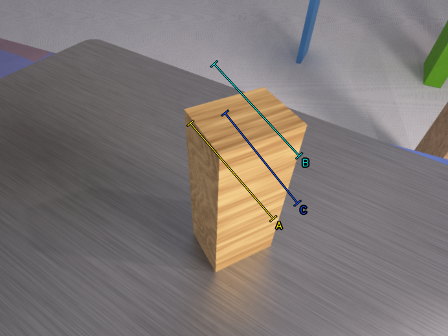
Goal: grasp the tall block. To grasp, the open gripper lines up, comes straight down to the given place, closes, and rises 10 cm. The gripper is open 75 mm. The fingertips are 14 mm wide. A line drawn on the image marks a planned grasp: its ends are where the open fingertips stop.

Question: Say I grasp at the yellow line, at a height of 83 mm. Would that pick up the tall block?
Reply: Yes
